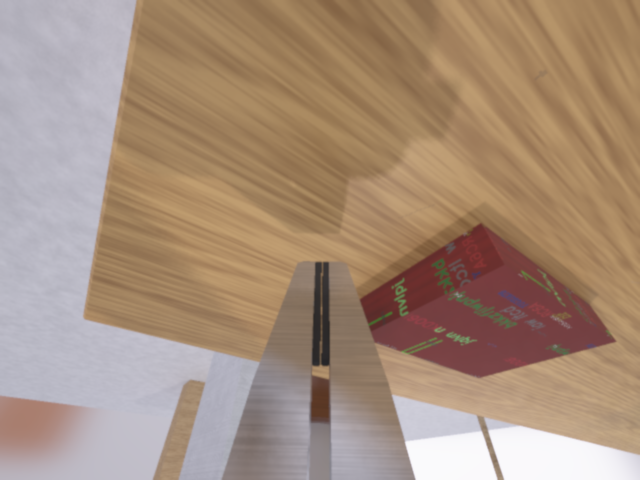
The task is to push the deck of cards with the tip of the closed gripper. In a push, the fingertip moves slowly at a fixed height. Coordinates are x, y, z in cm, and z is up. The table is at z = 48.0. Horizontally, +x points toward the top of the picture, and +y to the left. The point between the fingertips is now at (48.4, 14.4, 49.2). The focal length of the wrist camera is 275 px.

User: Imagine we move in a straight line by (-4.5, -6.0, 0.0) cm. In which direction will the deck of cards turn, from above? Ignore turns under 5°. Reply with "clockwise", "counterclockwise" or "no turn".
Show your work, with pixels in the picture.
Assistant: The push goes from (322, 264) to (444, 322).
In the picture, it goes mostly right.
The center of mass is at (479, 320). Projected to the push's height, it's at (481, 324).
The push's line passes below the center of mass.
Pushing right, below the center of mass, turns it counterclockwise.
Answer: counterclockwise

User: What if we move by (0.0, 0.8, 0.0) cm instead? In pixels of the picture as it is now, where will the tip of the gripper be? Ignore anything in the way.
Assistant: (300, 264)

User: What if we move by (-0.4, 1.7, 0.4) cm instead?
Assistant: (276, 278)
